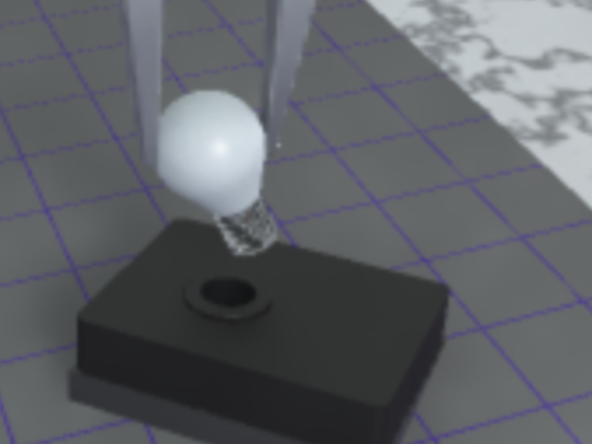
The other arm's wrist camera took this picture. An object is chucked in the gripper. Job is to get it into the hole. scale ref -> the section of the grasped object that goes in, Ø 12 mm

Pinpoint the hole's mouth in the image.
(228, 291)

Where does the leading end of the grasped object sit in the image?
(254, 240)

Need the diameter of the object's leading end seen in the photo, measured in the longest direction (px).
51 px

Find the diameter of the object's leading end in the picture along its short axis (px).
27 px

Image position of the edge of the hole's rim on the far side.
(229, 277)

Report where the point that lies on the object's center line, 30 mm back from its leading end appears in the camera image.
(202, 134)

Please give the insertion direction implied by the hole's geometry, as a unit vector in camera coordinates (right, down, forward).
[-0.05, 0.89, 0.45]

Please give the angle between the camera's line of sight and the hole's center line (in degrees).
59°

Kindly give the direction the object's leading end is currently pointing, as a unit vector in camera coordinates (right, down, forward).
[0.39, 0.78, 0.49]

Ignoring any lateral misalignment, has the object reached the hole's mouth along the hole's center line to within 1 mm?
no

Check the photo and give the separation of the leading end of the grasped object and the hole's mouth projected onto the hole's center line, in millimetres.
12.1 mm

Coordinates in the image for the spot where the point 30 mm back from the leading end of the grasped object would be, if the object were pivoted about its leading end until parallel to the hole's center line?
(263, 118)

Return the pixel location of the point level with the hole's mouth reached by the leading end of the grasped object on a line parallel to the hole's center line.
(251, 286)

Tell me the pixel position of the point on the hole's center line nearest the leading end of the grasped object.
(231, 245)

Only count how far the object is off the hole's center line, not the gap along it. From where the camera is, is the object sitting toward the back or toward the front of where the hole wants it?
back

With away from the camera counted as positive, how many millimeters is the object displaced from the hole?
3.2 mm

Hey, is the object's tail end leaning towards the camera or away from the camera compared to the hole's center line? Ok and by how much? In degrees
towards, 7°

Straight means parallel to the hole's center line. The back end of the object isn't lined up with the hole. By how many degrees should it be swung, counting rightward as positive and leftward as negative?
+25°

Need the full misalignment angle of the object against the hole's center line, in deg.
26°
